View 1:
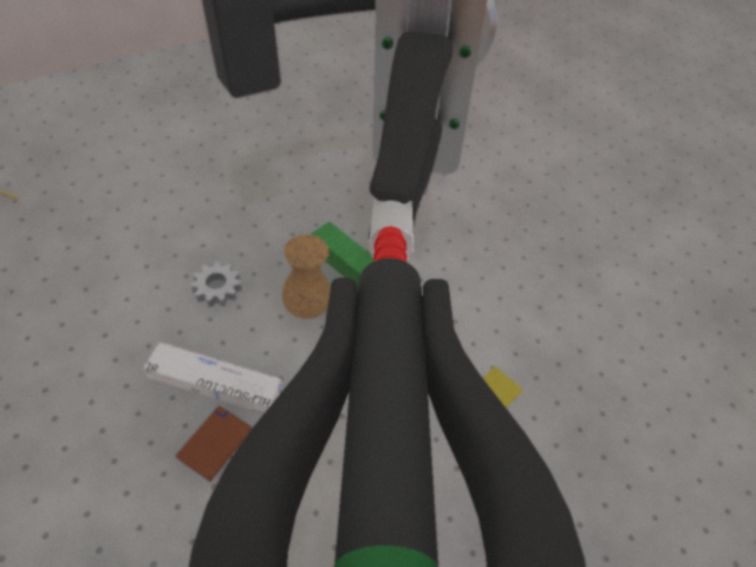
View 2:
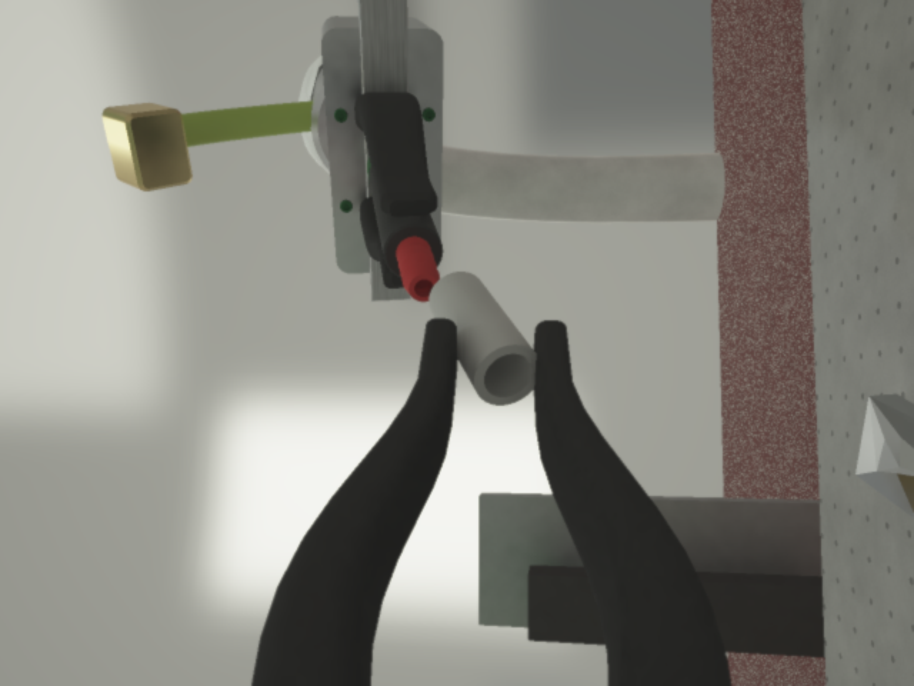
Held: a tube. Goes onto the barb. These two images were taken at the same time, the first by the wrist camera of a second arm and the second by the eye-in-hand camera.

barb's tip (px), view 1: [390, 236]
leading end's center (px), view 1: [391, 246]
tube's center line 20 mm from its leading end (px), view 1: [392, 220]
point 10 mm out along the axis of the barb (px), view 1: [390, 219]
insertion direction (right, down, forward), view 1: [-0.03, 0.61, -0.79]
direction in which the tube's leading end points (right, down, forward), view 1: [-0.04, 0.51, -0.86]
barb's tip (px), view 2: [423, 288]
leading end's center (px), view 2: [457, 298]
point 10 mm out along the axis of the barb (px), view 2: [429, 307]
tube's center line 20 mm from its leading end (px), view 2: [484, 340]
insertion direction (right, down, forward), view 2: [-0.16, -0.50, 0.85]
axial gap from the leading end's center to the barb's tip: 5.6 mm
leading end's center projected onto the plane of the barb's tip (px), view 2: [453, 288]
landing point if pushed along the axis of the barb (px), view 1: [391, 257]

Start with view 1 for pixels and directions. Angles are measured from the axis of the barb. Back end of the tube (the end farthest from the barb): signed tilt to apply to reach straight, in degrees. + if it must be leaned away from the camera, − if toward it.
-7°

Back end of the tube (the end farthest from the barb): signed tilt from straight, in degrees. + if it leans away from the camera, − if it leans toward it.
7°

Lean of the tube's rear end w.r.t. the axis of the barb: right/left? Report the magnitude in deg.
1° right

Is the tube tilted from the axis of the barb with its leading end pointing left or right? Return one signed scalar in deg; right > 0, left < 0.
-1

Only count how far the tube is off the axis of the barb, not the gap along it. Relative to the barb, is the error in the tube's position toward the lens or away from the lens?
Away from the lens

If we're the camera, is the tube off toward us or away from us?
away from us

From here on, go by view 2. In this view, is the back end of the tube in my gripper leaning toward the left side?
No

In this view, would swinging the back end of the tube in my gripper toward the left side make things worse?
No
